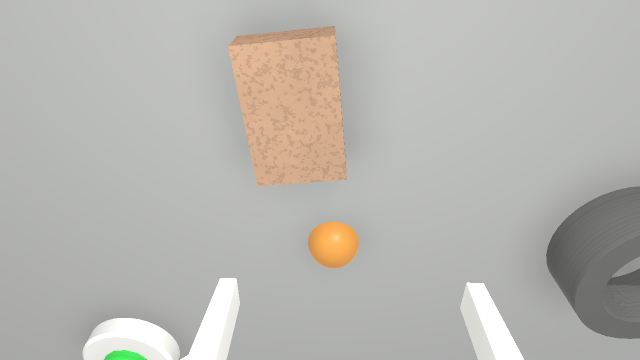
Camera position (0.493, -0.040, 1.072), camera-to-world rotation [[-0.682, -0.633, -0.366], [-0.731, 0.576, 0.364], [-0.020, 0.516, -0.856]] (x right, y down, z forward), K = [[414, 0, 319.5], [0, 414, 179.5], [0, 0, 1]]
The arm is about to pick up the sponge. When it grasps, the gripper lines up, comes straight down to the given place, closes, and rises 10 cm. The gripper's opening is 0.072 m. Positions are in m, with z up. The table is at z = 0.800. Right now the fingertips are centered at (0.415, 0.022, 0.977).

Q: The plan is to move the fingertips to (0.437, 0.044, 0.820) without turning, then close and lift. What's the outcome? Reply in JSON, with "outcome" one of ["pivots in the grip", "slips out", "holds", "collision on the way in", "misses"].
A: {"outcome": "holds"}

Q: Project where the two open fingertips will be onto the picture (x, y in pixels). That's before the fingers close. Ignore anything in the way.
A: (236, 107) and (348, 108)
